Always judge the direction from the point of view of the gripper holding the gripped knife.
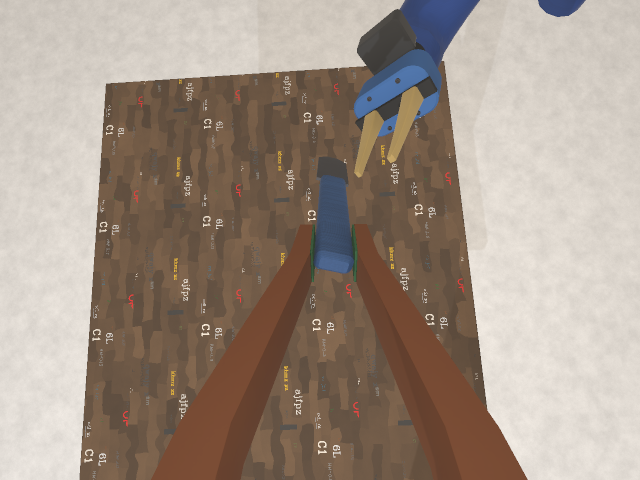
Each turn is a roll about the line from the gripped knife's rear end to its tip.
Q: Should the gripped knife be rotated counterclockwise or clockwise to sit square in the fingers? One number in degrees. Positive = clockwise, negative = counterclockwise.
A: -14.2
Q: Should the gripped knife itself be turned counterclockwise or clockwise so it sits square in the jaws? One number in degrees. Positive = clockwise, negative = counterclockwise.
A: -14.2
